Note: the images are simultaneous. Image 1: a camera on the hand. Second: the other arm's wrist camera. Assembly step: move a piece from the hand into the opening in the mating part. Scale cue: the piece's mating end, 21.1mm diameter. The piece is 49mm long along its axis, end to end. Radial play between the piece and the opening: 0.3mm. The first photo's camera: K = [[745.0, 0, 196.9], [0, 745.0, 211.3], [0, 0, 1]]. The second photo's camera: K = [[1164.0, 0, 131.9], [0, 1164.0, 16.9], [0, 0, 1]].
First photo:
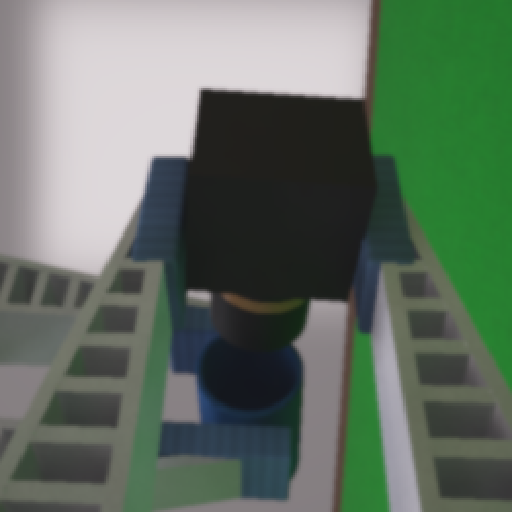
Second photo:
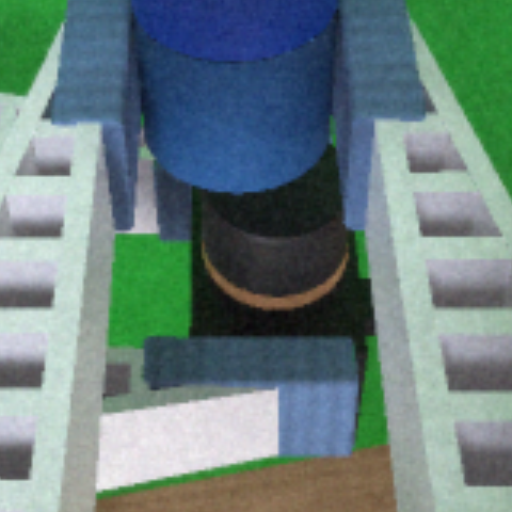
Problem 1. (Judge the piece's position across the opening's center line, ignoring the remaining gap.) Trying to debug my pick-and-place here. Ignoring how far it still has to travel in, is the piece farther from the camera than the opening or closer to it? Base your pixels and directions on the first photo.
Farther

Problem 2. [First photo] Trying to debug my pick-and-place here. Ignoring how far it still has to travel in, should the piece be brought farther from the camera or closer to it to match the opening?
Closer

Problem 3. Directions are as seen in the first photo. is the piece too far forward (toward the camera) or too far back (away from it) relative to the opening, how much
too far back, 5.2 mm

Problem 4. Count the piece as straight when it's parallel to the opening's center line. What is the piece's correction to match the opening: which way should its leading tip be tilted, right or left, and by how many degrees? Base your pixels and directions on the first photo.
Right, 5.3 degrees

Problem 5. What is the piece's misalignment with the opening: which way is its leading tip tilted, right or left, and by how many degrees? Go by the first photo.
Left, 5.3 degrees

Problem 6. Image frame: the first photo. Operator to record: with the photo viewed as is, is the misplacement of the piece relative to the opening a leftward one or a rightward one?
Rightward

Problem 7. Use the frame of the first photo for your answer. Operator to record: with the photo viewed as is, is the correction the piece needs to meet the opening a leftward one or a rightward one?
Leftward
